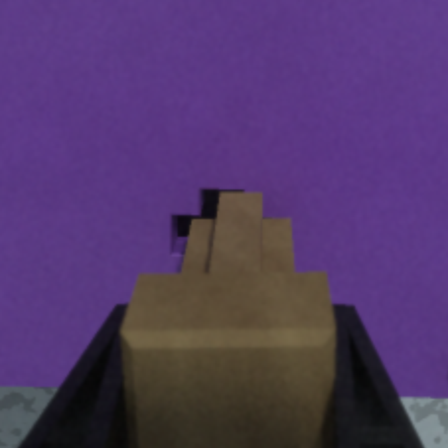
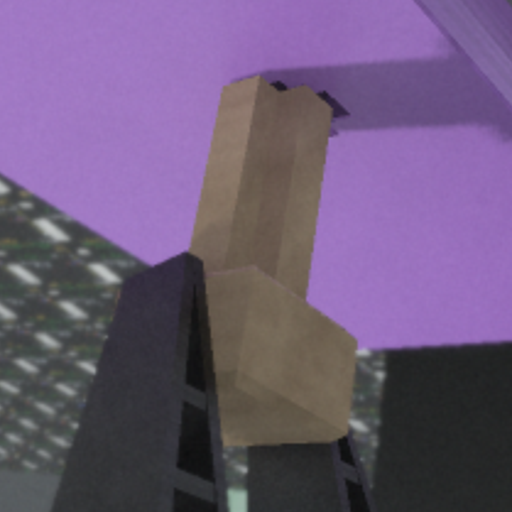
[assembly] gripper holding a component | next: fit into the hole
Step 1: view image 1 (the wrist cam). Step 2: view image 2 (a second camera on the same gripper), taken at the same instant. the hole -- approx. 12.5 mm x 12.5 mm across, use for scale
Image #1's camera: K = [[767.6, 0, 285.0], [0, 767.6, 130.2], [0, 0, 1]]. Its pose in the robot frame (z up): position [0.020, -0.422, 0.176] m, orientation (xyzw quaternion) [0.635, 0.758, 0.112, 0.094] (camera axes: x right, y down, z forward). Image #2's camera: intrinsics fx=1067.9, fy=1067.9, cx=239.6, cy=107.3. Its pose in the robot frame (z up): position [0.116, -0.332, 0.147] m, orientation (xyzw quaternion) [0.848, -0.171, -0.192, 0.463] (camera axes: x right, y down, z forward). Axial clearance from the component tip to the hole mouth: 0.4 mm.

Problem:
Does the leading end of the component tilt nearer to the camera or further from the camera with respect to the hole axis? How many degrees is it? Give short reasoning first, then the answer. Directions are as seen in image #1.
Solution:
Leading end at (242, 236)
30 mm back along its center line: (232, 384)
If it were straight, that would be at (224, 377)
The difference has a component of 6.2 px further from the camera
At about 9.64 px/mm, that's 6.2 / 9.64 = 0.6 mm
Its tail end leans asin(0.6 / 30) = 1° that way, so its leading end points nearer to the camera
Answer: 1° nearer
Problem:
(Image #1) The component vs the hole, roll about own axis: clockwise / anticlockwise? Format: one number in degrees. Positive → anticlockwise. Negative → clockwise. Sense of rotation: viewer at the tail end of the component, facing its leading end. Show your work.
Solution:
Across its leading end, its midline runs from (196, 236) to (287, 235)
Matched to the hole, that would run from (196, 235) to (287, 236)
So it's rolled about 2° anticlockwise
Answer: 2
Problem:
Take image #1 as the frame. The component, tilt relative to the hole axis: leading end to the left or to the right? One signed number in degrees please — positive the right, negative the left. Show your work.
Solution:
Leading end at (242, 236)
30 mm back along its center line: (232, 384)
If it were straight, that would be at (224, 377)
The difference has a component of 9.7 px to the right
At about 11.18 px/mm, that's 9.7 / 11.18 = 0.9 mm
Its tail end leans asin(0.9 / 30) = 2° that way, so its leading end points to the left
Answer: -2
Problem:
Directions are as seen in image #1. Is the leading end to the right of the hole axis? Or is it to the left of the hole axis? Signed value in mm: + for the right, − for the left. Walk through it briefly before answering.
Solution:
Leading end at (242, 236), hole at (221, 236)
Gap along the axis ≈ 0.4 mm
Pushed straight in, it lands at (242, 234)
Its miss has a component of 20.6 px to the right
Scale that way ≈ 7.87 px/mm
Offset = 20.6 / 7.87 = 2.6 mm
Answer: 2.6
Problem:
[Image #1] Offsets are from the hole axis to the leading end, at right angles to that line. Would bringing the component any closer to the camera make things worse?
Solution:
Yes
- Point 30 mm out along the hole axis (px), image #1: (194, 377)
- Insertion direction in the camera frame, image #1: [0.00, -0.29, 0.96]
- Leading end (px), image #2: (274, 106)
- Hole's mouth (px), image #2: (291, 114)
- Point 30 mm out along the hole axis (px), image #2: (248, 371)
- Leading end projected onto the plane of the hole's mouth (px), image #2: (275, 103)
